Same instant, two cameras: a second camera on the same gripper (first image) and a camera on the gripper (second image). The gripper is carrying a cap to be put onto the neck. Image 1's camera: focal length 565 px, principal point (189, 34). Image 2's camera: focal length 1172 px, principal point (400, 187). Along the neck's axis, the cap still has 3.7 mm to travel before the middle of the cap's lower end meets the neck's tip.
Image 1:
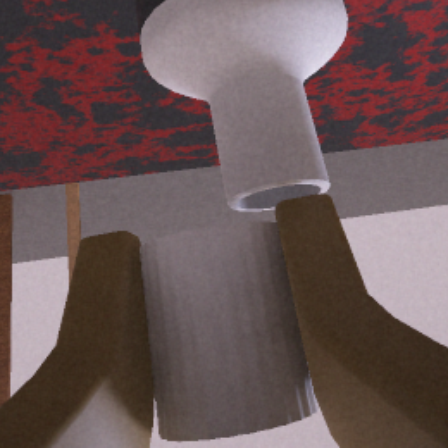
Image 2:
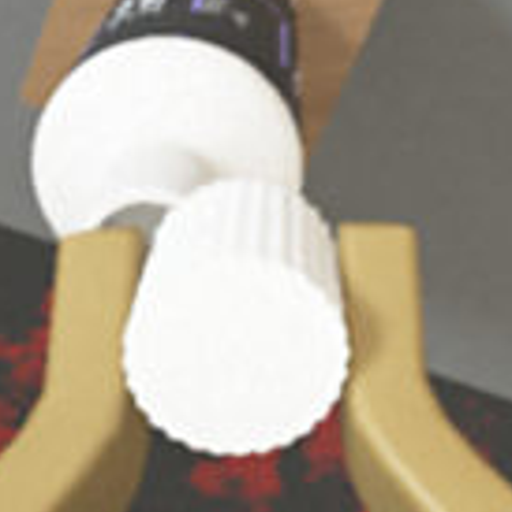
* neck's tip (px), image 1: (278, 197)
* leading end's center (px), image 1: (209, 237)
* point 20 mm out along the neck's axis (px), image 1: (314, 355)
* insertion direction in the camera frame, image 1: [-0.14, -0.85, 0.50]
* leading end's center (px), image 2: (245, 265)
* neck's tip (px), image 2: (147, 252)
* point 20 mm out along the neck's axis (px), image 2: (123, 339)
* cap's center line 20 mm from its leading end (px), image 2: (237, 348)
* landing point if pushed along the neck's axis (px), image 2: (246, 251)
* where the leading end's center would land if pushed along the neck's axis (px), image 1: (205, 211)

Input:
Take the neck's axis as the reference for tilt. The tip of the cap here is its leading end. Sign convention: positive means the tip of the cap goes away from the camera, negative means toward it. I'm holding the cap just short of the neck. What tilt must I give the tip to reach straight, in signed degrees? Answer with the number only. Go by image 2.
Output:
-2.7

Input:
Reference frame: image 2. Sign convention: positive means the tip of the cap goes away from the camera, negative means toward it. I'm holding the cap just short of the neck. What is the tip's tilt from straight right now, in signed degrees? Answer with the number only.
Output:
2.7

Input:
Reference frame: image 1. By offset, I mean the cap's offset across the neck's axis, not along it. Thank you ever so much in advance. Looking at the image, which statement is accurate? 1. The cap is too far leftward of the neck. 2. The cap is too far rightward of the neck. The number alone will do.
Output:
1

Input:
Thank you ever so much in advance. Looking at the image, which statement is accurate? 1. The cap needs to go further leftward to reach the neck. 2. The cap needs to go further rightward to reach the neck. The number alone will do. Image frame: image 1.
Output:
2
